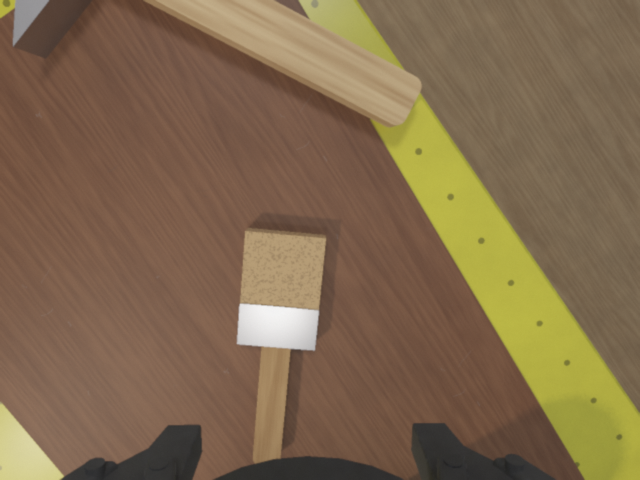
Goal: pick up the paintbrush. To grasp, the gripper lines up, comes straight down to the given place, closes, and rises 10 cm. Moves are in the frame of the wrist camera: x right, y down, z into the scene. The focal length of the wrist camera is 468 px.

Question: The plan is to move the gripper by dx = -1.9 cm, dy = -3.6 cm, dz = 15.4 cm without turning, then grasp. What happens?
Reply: It's held firmly, and lifts cleanly.

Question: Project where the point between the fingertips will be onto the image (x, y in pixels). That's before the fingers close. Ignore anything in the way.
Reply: (283, 273)

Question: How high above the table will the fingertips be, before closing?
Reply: 0.8 cm
